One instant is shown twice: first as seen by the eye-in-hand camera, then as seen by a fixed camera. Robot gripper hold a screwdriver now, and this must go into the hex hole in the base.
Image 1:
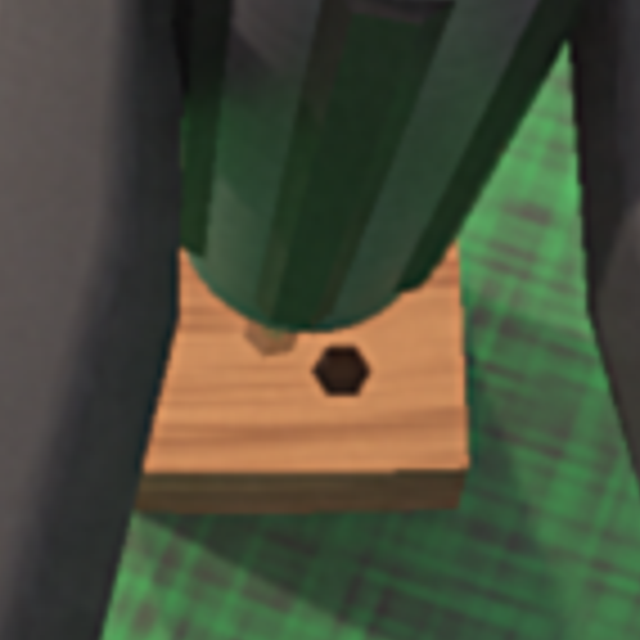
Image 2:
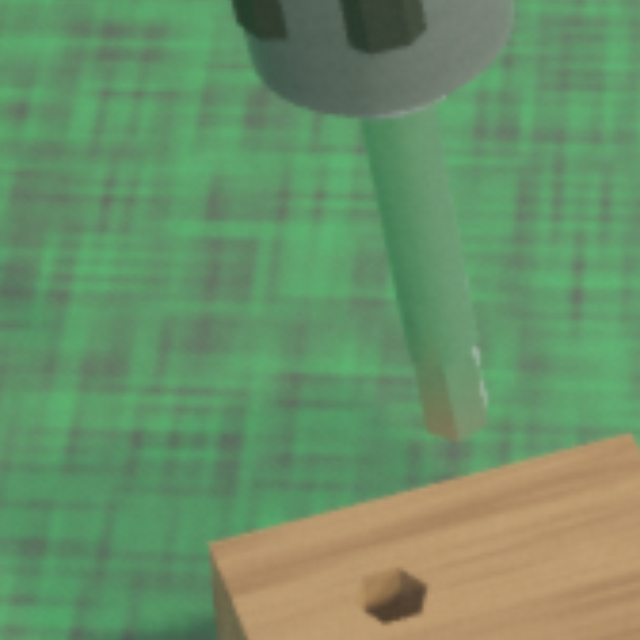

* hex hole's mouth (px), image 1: [341, 370]
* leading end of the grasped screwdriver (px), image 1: [272, 331]
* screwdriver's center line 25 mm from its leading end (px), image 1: [289, 272]
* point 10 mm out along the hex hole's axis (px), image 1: [339, 351]
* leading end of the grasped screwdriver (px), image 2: [457, 419]
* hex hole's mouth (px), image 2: [391, 595]
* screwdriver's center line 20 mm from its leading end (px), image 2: [425, 256]
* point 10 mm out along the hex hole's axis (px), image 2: [389, 521]
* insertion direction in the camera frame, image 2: [0.06, 0.70, 0.72]
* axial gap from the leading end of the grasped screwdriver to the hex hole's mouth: 21 mm
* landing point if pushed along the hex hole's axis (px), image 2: [459, 576]
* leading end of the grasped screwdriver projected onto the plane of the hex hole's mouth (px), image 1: [283, 373]
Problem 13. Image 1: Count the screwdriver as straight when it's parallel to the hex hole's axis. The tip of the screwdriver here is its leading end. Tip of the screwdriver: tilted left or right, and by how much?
Left by 7.2°
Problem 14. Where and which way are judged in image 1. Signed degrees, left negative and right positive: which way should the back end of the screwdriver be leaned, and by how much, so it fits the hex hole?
-7.2°
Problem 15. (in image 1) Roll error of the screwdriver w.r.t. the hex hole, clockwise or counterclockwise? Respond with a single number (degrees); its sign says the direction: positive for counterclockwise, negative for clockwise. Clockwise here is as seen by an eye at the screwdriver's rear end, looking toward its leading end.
12.8
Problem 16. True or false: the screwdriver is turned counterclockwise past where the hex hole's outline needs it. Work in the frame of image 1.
True
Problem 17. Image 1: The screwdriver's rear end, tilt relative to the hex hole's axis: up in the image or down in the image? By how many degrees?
0.9° down
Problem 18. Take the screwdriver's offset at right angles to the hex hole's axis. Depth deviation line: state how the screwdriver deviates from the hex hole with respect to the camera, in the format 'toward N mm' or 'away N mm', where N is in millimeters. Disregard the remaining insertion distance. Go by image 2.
away 2 mm
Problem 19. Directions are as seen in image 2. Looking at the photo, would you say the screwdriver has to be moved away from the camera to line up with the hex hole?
No
